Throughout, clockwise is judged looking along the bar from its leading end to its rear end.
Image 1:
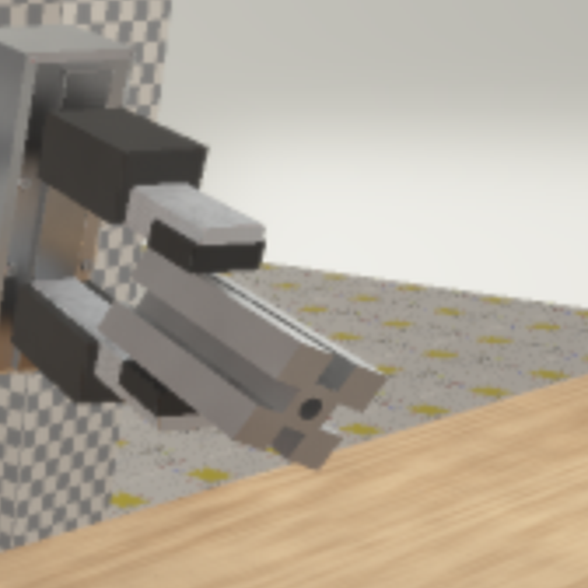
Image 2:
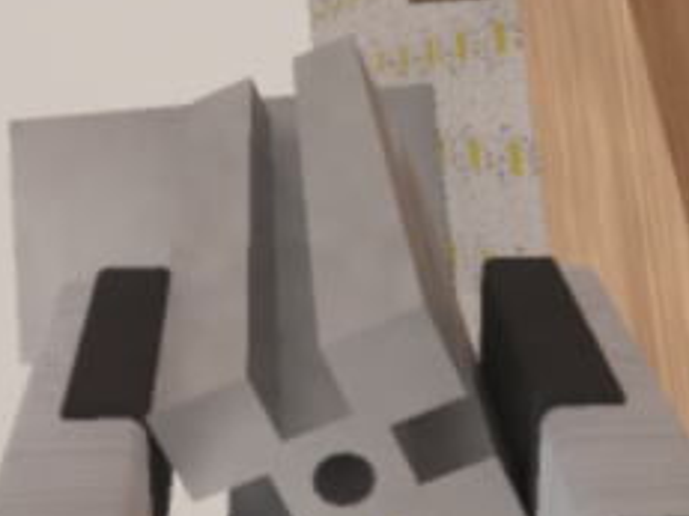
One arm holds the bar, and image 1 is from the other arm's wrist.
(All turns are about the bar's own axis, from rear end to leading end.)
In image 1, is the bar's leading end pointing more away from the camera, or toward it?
toward
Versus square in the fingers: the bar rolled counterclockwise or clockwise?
clockwise
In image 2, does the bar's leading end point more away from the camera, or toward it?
away
